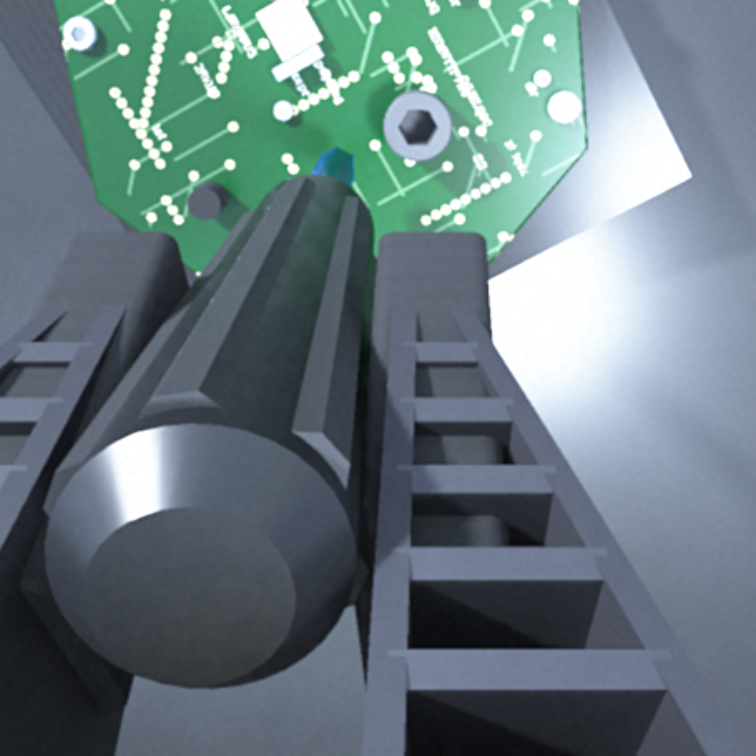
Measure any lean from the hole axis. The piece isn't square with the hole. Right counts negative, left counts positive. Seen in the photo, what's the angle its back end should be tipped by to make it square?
3°
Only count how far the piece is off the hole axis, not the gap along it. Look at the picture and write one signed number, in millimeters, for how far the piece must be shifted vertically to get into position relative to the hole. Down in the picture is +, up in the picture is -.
-7.2 mm
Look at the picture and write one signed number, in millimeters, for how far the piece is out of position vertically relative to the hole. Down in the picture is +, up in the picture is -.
+7.2 mm
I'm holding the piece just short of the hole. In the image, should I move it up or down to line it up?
up
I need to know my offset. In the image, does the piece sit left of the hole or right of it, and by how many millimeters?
Left of it, 16.4 mm
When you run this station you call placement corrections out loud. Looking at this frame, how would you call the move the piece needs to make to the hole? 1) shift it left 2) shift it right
2
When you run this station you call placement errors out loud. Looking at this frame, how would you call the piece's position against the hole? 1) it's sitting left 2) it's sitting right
1
